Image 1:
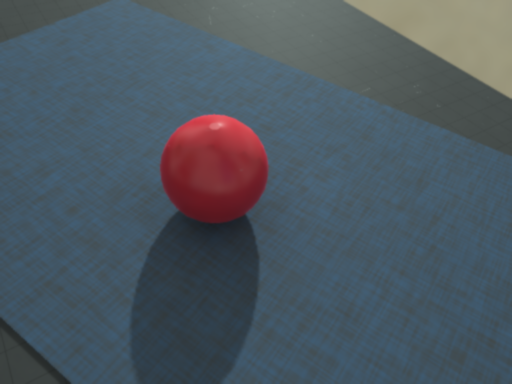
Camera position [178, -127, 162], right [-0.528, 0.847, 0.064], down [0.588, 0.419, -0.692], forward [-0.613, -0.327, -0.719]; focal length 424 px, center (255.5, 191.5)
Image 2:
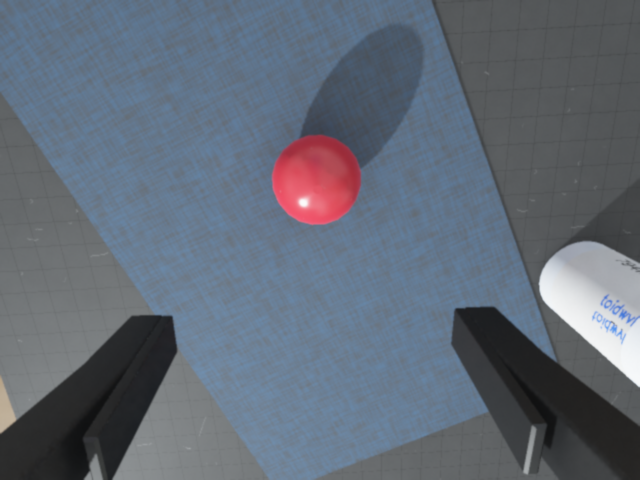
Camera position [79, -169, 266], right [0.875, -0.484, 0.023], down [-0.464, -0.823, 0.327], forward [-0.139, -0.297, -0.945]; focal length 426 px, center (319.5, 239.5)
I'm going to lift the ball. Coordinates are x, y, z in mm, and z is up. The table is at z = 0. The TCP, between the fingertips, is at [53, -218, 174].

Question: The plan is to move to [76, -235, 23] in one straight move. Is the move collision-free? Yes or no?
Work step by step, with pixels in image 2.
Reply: Path of the gripper's tip: [314, 329] to [360, 199]
Height above the table: 174 mm to 23 mm
After 133 mm, a finger hits the ball at [292, 200].
Answer: No

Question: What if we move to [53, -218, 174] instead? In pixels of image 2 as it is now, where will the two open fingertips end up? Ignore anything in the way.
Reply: [176, 332] and [451, 325]

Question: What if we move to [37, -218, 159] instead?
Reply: [142, 329] and [381, 323]

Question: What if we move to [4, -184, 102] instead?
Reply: [76, 224] and [248, 220]

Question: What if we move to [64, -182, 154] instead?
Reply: [151, 169] and [410, 164]

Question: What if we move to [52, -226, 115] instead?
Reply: [230, 267] and [408, 263]

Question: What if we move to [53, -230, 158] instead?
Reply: [216, 335] and [451, 329]

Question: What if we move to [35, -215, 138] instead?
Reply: [156, 291] and [362, 286]

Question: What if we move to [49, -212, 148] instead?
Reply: [177, 278] and [403, 273]
